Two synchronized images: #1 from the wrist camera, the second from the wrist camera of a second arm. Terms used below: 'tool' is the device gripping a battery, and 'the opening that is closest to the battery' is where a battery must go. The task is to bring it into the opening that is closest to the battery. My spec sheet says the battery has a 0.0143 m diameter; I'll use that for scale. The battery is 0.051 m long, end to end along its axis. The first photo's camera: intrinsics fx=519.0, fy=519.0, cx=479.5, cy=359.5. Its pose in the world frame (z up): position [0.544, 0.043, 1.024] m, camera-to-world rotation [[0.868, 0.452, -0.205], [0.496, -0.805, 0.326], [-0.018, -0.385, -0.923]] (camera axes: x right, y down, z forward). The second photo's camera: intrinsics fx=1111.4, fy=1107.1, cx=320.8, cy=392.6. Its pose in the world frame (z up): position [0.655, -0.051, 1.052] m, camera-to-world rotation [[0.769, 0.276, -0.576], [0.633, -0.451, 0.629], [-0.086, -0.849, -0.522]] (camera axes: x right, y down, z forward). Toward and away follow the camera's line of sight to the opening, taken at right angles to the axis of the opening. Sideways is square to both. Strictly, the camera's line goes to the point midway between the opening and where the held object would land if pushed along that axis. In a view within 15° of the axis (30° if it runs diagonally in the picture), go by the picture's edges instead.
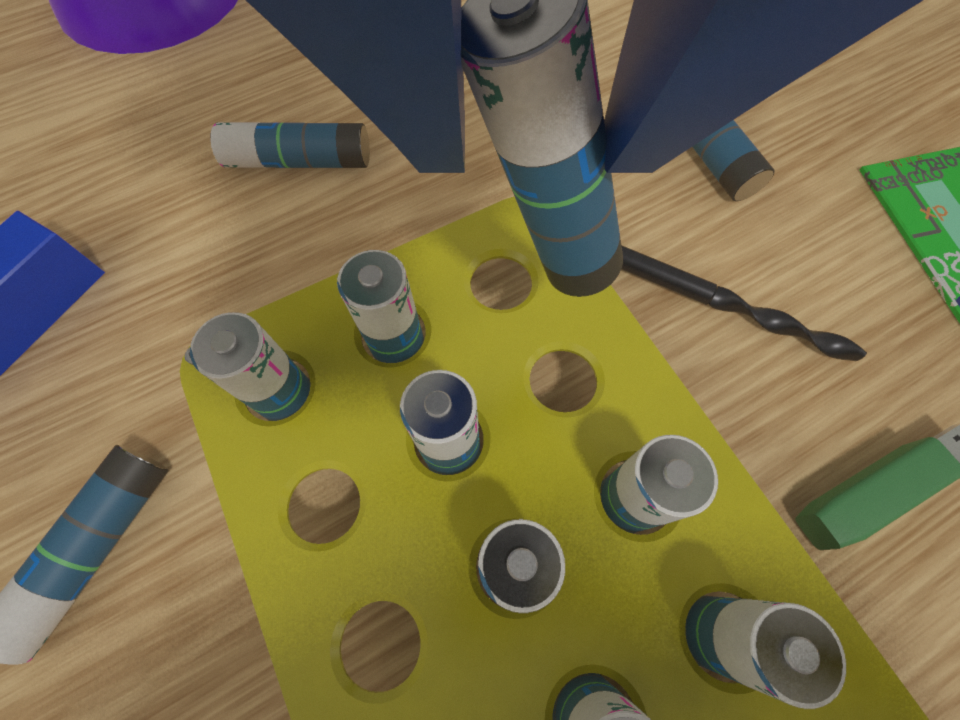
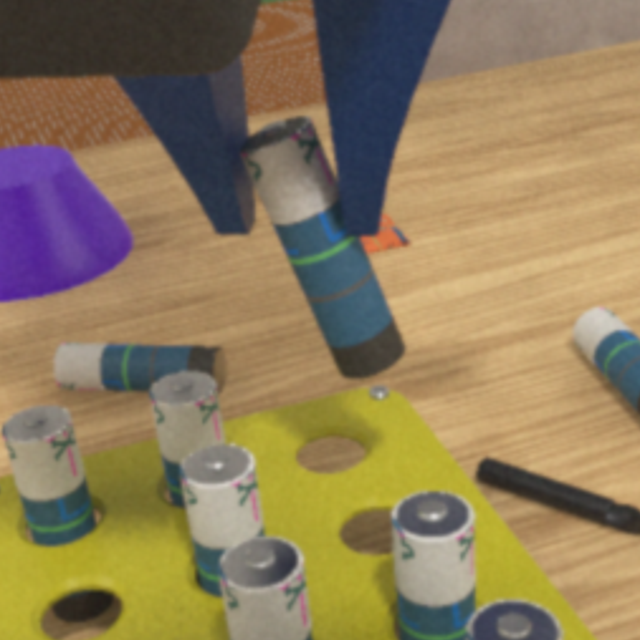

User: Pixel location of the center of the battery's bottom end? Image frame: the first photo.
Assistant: (583, 263)

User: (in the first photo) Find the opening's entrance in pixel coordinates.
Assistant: (563, 378)

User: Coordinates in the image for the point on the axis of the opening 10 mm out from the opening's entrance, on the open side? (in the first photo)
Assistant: (569, 362)

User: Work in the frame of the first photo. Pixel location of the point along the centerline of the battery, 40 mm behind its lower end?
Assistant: (536, 89)

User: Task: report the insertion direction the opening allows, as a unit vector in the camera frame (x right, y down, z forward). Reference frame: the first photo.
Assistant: [0.02, 0.38, 0.92]

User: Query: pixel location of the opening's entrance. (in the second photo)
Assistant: (377, 525)

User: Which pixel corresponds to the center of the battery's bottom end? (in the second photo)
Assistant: (372, 360)

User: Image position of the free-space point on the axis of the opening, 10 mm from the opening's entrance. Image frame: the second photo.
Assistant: (374, 487)

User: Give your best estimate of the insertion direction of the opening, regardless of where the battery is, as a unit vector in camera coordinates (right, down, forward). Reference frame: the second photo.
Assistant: [0.09, 0.85, 0.52]

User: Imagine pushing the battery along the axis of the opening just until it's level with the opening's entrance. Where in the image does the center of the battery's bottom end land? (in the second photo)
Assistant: (382, 496)

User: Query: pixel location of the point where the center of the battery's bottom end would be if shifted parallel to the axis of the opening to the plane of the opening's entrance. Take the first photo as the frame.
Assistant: (560, 340)

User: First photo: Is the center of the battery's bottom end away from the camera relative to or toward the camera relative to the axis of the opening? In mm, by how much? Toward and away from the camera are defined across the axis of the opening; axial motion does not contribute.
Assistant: away, 9 mm

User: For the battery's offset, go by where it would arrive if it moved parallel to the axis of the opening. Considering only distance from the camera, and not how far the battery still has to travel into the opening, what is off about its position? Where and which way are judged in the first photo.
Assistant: It is too far from the camera

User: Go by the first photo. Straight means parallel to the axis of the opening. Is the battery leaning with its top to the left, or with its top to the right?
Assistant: Top to the left

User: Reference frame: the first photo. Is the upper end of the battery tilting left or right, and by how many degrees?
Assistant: Left, 16 degrees

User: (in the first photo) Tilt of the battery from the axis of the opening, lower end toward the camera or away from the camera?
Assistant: away

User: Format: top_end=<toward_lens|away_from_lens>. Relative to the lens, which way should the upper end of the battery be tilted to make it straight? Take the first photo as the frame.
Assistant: top_end=away_from_lens

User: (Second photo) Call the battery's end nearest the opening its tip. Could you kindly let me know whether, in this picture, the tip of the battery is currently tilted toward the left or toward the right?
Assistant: The tip is tilted toward the right.

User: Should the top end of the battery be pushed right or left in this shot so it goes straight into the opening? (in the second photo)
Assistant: Right.
